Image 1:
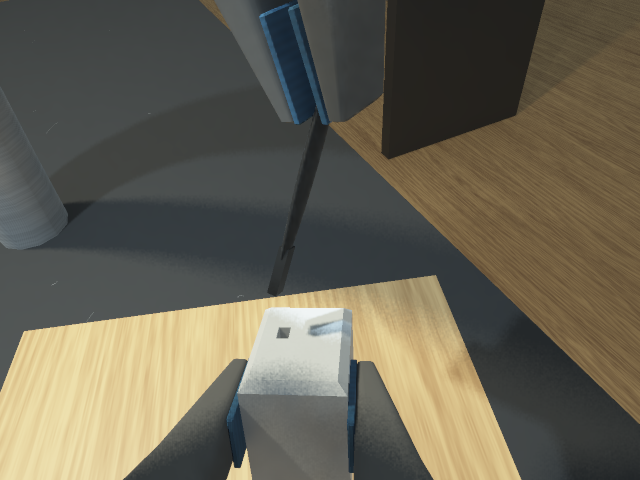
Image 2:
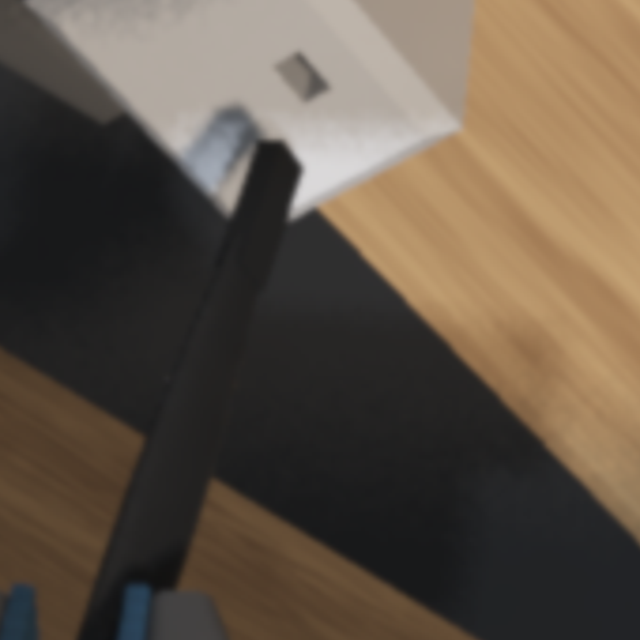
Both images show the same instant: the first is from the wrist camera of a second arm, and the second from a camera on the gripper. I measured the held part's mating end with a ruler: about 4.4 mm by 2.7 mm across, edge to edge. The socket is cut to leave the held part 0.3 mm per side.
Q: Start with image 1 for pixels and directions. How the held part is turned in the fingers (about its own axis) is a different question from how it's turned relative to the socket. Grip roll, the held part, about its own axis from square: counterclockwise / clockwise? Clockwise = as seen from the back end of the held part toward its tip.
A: Counterclockwise

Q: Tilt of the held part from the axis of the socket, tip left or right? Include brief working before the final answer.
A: Tip at (275, 292)
30 mm back along its center line: (304, 182)
If it were straight, that would be at (262, 182)
The difference has a component of 42.2 px right
At about 4.24 px/mm, that's 42.2 / 4.24 = 10.0 mm
Its back end leans asin(10.0 / 30) = 19° that way, so its tip points left
Answer: Left

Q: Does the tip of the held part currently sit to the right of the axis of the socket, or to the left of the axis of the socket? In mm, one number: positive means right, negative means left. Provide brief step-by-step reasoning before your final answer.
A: Tip at (275, 292), socket at (283, 332)
Gap along the axis ≈ 13.8 mm
Pushed straight in, it lands at (279, 335)
Its miss has a component of 4.1 px left
Scale that way ≈ 3.67 px/mm
Offset = 4.1 / 3.67 = 1.1 mm
Answer: -1.1

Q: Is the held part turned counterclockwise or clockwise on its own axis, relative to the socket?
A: Clockwise
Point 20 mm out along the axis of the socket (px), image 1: (276, 269)
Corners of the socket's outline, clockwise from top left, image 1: (279, 327), (290, 327), (288, 338), (276, 338)
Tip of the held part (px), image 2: (281, 153)
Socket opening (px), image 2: (301, 78)
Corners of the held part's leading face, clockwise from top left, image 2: (257, 139), (283, 137), (305, 167), (279, 169)
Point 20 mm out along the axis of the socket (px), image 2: (272, 210)
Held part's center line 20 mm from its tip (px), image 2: (216, 348)
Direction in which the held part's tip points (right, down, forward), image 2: [0.31, -0.80, 0.52]
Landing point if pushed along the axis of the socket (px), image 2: (300, 65)

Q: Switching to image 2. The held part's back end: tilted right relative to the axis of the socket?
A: No

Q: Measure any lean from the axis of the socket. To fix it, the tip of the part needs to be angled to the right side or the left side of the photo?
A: It needs to be angled to the left side.
